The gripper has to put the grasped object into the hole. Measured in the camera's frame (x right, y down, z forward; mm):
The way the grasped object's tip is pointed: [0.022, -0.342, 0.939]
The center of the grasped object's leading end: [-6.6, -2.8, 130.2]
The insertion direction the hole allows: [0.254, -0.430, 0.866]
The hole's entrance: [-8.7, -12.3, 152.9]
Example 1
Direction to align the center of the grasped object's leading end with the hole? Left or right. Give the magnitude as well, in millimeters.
8.2 mm left
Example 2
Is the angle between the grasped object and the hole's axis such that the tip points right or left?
Left
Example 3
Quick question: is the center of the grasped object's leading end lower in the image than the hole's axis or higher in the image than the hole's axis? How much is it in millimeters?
1.6 mm higher
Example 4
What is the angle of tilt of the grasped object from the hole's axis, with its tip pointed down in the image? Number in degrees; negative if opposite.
6.4
